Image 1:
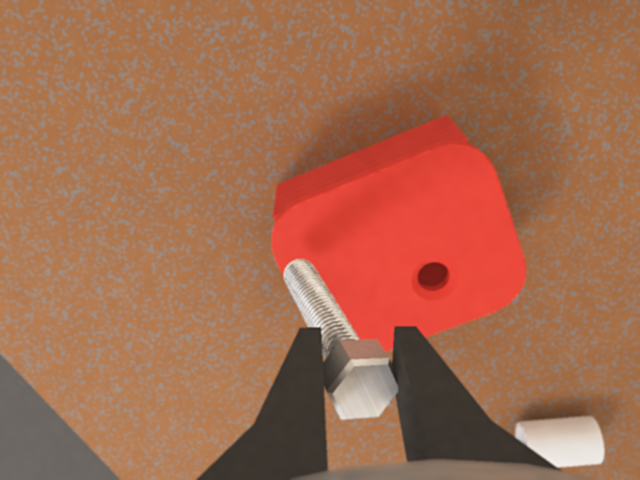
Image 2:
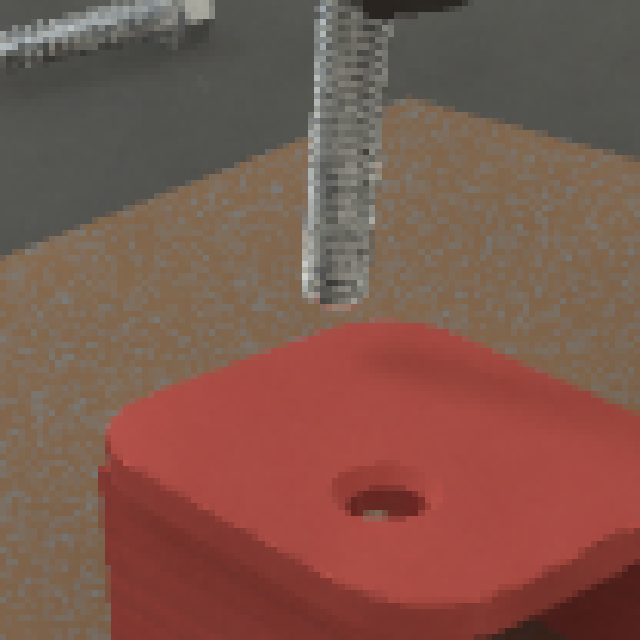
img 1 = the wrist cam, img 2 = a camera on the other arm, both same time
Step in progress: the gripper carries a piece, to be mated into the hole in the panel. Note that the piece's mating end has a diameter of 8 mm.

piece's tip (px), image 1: (298, 272)
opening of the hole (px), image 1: (434, 279)
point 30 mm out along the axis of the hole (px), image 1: (459, 341)
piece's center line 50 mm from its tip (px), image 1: (366, 391)
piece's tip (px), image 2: (335, 289)
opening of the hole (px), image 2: (386, 490)
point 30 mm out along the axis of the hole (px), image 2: (381, 221)
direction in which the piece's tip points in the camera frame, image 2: [-0.15, 0.74, 0.66]
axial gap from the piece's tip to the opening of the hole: 8 mm
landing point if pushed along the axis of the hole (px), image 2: (337, 350)
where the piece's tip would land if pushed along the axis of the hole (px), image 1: (299, 259)
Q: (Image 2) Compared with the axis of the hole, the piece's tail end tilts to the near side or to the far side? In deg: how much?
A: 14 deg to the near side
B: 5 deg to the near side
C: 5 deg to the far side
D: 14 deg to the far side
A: A
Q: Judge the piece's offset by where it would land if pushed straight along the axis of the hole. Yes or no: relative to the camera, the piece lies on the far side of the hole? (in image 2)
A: Yes
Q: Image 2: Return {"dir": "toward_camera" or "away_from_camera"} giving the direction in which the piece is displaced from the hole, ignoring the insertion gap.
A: {"dir": "away_from_camera"}
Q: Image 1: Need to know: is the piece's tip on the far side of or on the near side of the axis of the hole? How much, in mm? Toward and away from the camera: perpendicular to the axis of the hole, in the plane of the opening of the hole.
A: near side, 13 mm
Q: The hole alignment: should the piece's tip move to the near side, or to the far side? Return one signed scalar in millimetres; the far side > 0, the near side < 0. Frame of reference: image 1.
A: 13
